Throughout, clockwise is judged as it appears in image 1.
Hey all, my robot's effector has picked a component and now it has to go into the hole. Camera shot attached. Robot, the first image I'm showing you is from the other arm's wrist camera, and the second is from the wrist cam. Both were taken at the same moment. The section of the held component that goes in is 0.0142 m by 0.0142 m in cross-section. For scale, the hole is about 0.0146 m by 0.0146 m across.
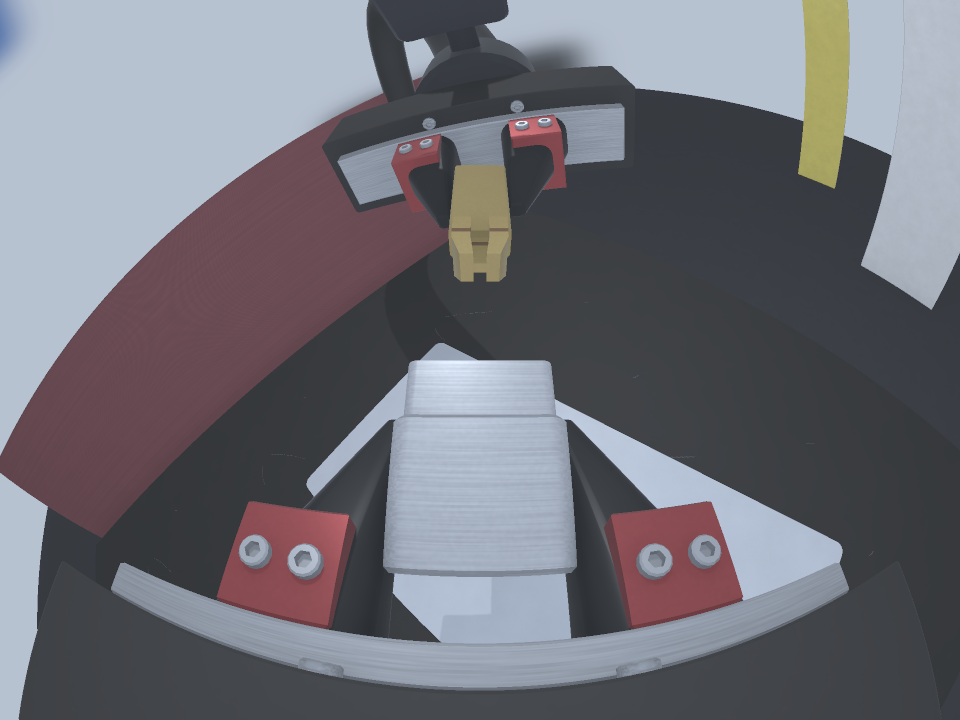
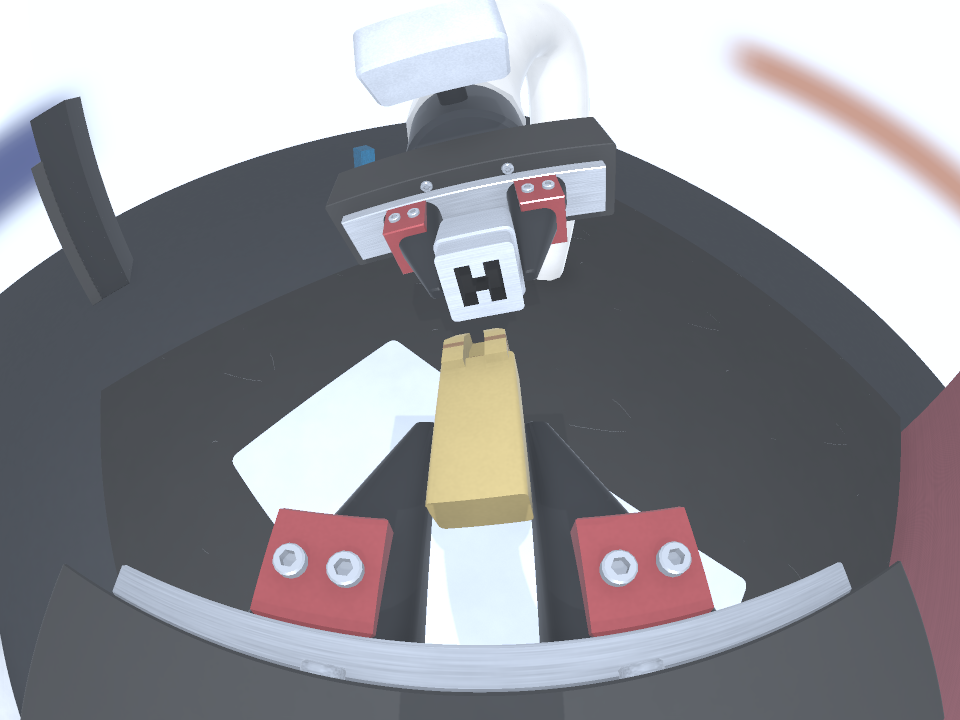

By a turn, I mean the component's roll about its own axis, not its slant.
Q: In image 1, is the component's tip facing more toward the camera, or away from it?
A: toward
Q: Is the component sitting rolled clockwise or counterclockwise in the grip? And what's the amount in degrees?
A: 12° clockwise
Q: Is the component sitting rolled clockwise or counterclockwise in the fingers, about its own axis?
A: clockwise
